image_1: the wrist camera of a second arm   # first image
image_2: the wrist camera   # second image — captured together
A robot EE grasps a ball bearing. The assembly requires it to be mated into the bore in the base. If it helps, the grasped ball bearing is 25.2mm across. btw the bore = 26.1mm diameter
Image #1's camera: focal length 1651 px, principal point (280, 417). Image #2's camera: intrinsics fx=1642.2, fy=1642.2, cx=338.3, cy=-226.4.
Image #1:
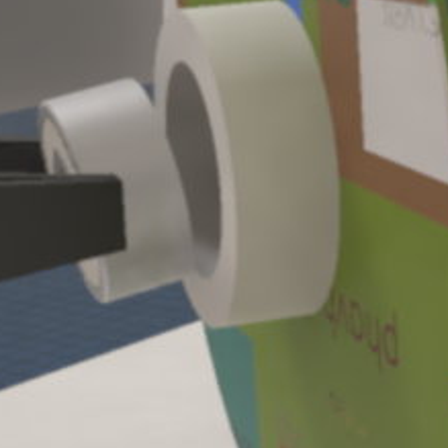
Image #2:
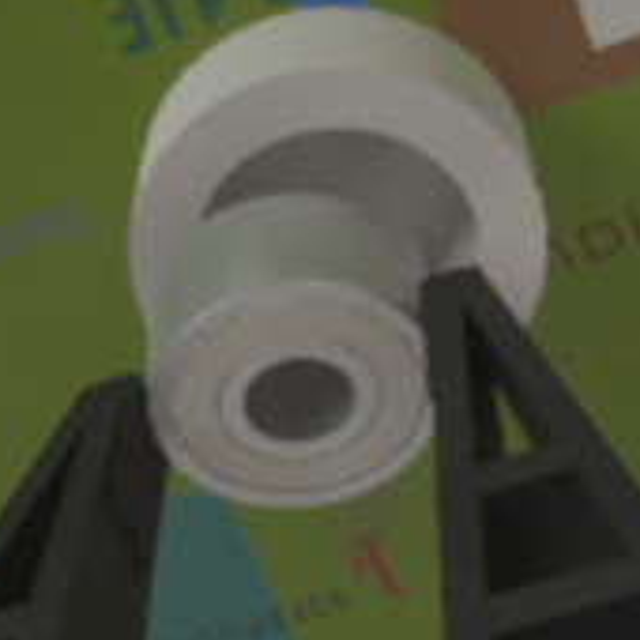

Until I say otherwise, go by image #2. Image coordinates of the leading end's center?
(290, 306)

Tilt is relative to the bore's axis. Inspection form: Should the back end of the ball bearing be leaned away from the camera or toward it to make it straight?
The back end should be leaned 8° toward the camera.

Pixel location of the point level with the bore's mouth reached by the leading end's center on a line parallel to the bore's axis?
(291, 284)

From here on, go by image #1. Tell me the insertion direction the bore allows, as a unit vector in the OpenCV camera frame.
[0.95, -0.16, 0.26]

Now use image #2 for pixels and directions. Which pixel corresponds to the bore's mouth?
(338, 255)

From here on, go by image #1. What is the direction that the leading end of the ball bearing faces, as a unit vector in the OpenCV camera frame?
[0.92, -0.31, 0.23]

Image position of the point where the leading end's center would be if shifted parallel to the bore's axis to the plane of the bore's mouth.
(183, 176)

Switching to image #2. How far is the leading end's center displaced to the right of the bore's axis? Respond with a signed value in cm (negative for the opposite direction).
-0.4

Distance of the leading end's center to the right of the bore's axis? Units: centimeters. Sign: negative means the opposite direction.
-0.4

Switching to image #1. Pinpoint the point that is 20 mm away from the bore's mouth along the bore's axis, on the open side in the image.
(26, 191)

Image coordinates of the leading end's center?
(157, 179)

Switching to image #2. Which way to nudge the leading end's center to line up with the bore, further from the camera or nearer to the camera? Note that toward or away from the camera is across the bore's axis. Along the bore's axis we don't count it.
Nearer

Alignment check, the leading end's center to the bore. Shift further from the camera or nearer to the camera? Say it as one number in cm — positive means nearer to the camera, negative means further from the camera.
0.3

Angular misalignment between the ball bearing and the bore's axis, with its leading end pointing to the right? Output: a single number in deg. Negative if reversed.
-5

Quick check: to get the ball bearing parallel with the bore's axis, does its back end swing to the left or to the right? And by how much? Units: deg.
Left, 5 degrees

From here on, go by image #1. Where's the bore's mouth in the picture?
(192, 171)

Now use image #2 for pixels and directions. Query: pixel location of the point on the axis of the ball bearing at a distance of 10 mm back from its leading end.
(298, 390)
